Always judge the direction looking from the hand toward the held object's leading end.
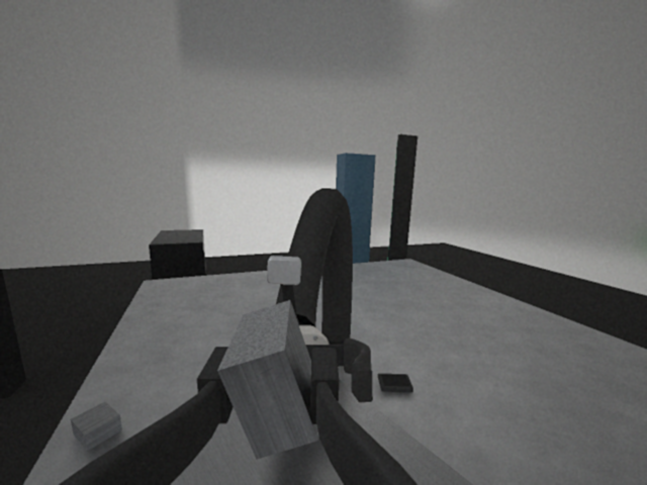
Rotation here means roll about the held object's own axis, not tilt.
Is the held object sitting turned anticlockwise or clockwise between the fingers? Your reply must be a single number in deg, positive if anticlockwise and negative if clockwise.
+18

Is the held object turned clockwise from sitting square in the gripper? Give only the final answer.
no

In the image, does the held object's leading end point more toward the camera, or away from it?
away
